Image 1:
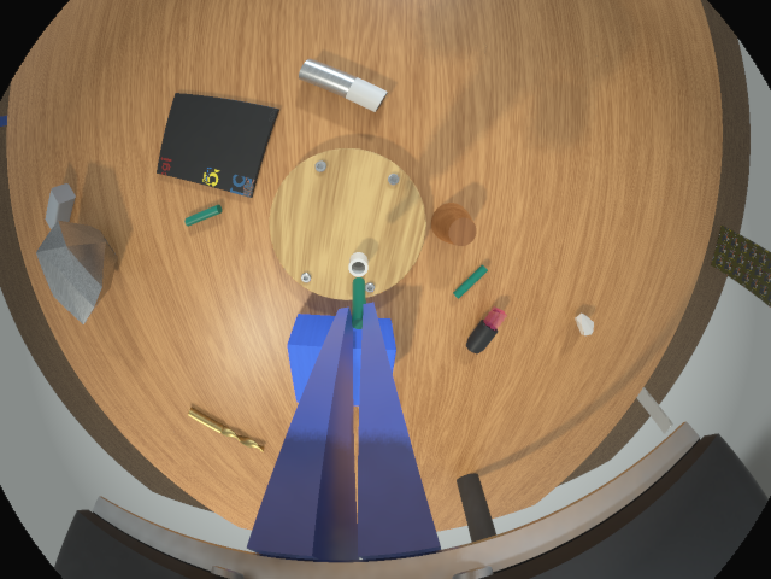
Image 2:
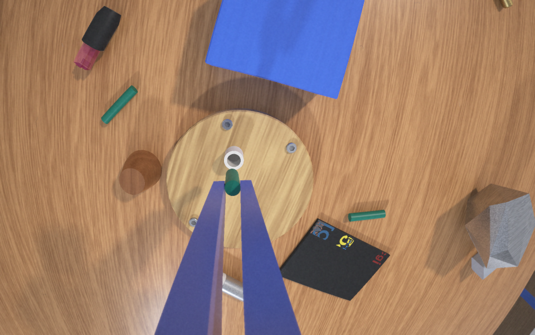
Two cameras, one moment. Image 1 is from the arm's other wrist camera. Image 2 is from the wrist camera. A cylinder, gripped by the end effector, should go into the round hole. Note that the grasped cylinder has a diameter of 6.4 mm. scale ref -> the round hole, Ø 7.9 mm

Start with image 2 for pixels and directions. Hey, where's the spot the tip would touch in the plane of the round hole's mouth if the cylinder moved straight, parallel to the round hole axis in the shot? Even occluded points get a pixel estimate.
(232, 162)

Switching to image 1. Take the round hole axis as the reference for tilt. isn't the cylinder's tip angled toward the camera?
yes

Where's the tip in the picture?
(358, 282)

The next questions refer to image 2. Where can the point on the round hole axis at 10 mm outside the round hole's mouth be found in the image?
(233, 166)

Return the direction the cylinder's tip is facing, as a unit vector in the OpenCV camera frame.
[-0.12, -0.15, 0.98]

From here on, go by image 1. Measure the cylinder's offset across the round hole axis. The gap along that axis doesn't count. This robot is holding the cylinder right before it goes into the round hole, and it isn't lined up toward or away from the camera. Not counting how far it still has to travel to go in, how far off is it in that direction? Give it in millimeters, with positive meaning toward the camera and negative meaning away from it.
+1.1 mm

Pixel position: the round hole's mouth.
(358, 267)

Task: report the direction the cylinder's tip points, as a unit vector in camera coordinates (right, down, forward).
[-0.09, -0.62, 0.78]

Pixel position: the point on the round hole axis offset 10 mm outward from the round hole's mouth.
(358, 275)

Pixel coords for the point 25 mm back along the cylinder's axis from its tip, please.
(359, 316)

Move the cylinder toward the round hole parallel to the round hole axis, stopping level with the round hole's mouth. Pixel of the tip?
(359, 266)

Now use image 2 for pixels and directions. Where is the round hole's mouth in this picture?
(233, 160)

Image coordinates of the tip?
(232, 174)

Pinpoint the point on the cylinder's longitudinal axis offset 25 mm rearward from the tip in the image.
(232, 185)
